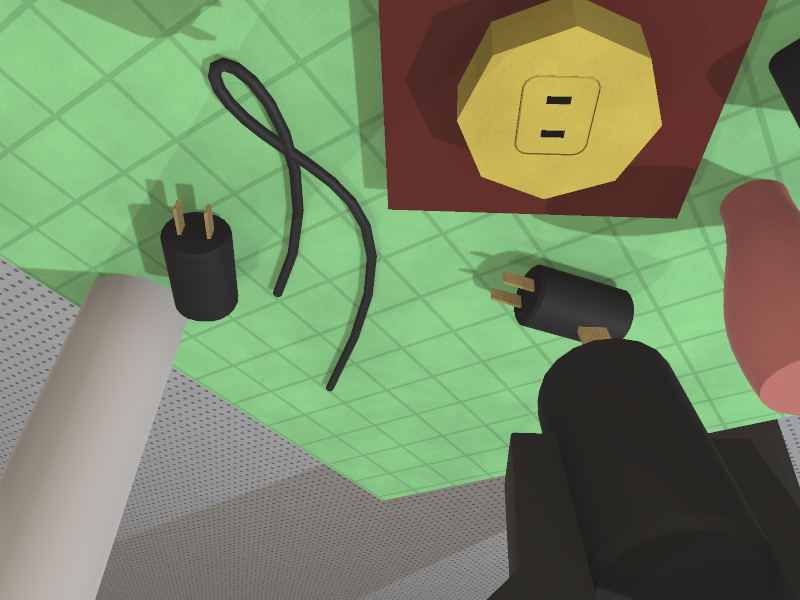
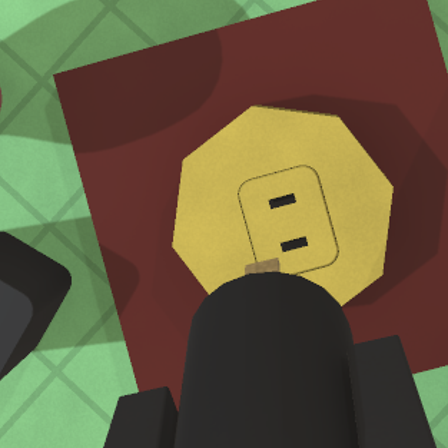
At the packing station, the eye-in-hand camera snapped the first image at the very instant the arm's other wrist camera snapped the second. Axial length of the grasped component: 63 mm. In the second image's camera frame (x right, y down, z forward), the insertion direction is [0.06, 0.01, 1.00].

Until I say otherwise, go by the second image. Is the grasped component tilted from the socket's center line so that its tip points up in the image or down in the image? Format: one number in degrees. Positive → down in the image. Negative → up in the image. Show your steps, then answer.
Tip at [271, 291]
30 mm back along its center line: [271, 397]
If it were straight, that would be at [260, 333]
The difference has a component of 67.1 px down in the image
At about 6.33 px/mm, that's 67.1 / 6.33 = 10.6 mm
Its rear end leans asin(10.6 / 30) = 21° that way, so its tip points up in the image
=> -21

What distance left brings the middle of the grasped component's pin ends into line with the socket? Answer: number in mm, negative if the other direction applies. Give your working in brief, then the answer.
Tip at [271, 291], socket at [288, 222]
Gap along the axis ≈ 90.7 mm
Pushed straight in, it lands at [288, 221]
Its miss has a component of 0.4 px right
Scale that way ≈ 3.51 px/mm
Offset = 0.4 / 3.51 = 0.1 mm
=> 0.1

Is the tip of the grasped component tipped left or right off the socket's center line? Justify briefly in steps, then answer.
Tip at [271, 291]
30 mm back along its center line: [271, 397]
If it were straight, that would be at [260, 333]
The difference has a component of 10.2 px right
At about 6.3 px/mm, that's 10.2 / 6.3 = 1.6 mm
Its rear end leans asin(1.6 / 30) = 3° that way, so its tip points left
=> left

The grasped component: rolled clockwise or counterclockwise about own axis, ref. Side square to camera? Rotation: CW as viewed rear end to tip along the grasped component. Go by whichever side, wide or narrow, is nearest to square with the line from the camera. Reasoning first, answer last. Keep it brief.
Across its tip, its midline runs from [255, 295] to [287, 288]
Square to the camera, that would run from [254, 291] to [288, 291]
So it's rolled about 15° counterclockwise
=> counterclockwise

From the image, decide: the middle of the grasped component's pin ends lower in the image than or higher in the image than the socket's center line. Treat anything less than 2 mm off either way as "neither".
neither
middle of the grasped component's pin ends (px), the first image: [587, 351]
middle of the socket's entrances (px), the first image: [555, 117]
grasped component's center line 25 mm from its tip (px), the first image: [614, 423]
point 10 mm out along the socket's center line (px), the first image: [558, 136]
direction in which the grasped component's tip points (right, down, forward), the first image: [0.02, -0.50, 0.87]
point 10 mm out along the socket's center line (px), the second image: [286, 228]
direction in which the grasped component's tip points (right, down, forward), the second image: [0.00, -0.35, 0.94]
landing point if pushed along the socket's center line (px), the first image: [555, 118]
